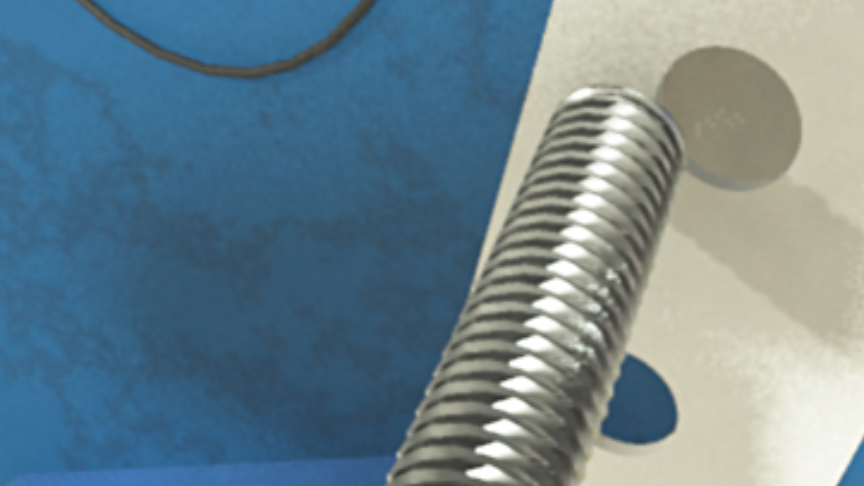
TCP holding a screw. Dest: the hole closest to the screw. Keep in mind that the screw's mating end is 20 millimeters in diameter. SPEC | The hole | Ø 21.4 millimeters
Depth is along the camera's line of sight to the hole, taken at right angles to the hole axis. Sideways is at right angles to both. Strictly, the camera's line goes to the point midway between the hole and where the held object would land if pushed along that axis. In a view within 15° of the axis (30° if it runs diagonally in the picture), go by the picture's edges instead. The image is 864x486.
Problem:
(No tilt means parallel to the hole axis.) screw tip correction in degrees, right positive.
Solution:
12
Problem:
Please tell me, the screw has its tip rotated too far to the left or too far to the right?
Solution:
Too far to the left.
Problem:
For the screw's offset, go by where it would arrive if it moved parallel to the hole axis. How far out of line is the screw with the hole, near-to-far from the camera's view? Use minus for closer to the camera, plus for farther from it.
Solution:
+11.0 mm
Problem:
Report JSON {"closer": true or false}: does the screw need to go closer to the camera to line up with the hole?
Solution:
{"closer": true}
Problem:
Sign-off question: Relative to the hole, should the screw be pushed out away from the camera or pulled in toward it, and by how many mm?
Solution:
In toward the camera, 11.0 mm
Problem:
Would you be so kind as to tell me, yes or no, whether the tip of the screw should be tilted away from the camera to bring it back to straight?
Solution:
Yes
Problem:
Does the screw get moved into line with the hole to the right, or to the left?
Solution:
right
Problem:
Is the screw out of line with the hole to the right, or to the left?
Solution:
left
